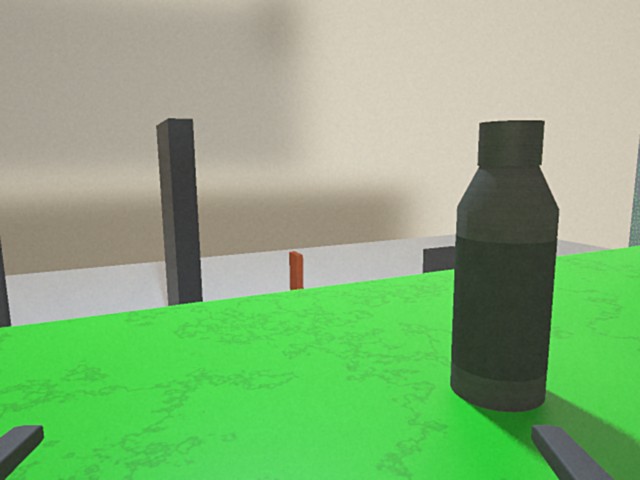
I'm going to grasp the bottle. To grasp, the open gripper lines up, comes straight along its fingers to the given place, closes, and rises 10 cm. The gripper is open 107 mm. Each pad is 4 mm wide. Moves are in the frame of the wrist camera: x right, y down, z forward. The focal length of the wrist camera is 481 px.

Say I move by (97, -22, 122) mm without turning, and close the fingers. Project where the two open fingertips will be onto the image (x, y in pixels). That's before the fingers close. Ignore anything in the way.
(395, 282) and (623, 281)

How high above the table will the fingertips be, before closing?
57 mm

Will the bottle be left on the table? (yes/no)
no

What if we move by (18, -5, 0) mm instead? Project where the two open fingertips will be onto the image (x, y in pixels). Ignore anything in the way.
(124, 410) and (614, 410)

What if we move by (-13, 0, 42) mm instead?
(81, 377) and (429, 376)
